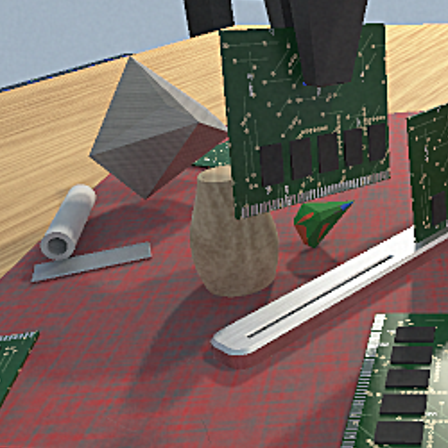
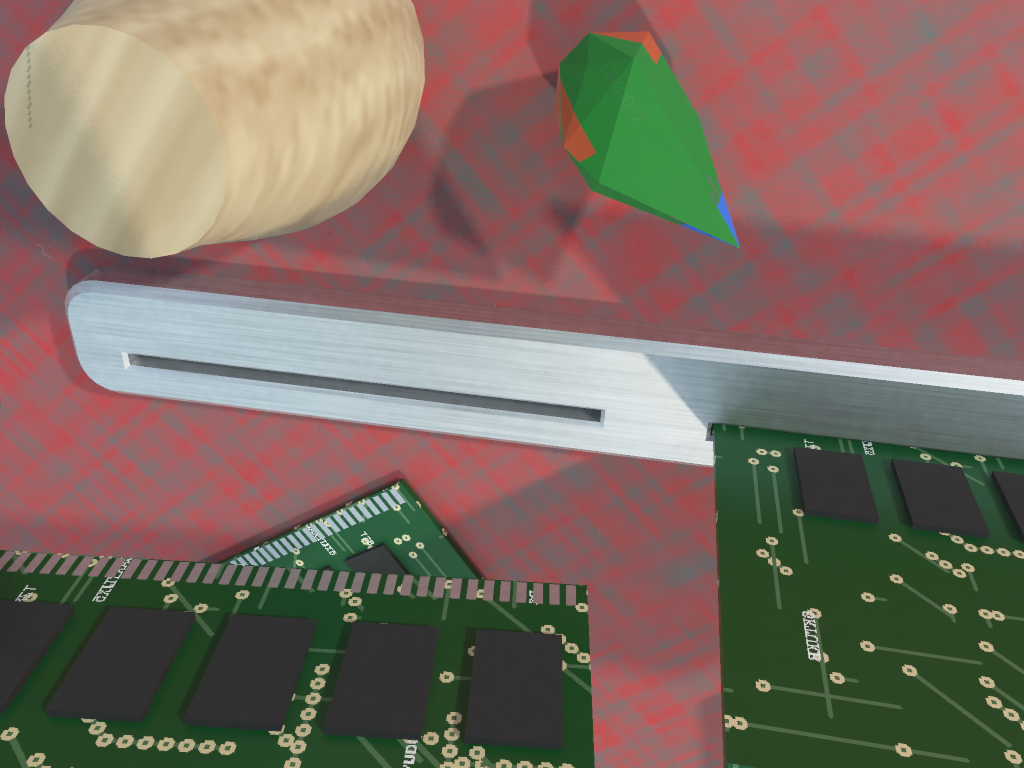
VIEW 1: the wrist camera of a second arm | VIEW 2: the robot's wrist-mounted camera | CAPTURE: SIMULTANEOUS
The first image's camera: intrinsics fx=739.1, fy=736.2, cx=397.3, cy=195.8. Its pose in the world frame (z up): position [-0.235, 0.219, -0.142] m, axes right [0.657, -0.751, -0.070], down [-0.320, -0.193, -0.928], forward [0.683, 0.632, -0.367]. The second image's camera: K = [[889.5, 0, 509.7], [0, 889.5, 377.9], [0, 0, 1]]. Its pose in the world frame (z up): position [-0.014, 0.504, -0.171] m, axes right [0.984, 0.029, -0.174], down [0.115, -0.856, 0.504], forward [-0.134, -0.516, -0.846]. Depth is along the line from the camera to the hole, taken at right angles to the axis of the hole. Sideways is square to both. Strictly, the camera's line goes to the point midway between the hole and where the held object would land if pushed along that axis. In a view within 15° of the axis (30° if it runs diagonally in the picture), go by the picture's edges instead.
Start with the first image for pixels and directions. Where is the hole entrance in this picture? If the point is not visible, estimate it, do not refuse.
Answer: (325, 292)
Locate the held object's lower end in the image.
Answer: (320, 197)
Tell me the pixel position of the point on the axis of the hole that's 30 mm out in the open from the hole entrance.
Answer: (317, 226)
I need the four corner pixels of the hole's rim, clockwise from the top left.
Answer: (248, 333), (387, 256), (391, 257), (252, 335)
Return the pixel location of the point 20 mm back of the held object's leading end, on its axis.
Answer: (317, 147)
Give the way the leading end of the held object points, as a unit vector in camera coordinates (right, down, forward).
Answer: [0.03, 0.97, 0.24]
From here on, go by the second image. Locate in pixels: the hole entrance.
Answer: (354, 388)
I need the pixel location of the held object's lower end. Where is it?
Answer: (264, 569)
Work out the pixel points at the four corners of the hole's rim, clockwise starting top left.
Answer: (131, 355), (593, 411), (592, 423), (134, 367)
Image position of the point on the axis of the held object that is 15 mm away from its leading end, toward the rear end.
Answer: (224, 658)
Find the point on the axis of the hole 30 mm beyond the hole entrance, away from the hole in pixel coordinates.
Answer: (283, 501)
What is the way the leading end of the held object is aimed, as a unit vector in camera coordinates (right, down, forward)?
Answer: [0.05, -0.46, 0.89]
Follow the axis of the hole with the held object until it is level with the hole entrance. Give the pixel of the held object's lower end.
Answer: (368, 395)
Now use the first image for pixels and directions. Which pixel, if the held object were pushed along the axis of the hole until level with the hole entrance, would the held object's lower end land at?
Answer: (331, 290)
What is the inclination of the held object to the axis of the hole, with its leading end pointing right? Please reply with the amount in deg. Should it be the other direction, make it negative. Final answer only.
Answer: -3.2
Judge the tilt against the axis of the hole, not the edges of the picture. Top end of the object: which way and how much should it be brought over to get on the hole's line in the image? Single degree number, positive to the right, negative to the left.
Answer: -3.2°
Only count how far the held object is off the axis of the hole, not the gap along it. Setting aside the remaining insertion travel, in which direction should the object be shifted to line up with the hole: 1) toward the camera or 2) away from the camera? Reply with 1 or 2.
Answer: 1
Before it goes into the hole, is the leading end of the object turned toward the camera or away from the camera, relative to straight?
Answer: toward
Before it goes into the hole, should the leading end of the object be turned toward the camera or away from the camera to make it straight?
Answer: away
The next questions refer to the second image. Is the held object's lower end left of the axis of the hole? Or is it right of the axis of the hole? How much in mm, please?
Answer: 2 mm right
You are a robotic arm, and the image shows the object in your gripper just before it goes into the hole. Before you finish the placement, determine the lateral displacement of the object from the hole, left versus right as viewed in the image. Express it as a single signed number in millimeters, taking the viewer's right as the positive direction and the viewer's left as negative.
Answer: +2 mm
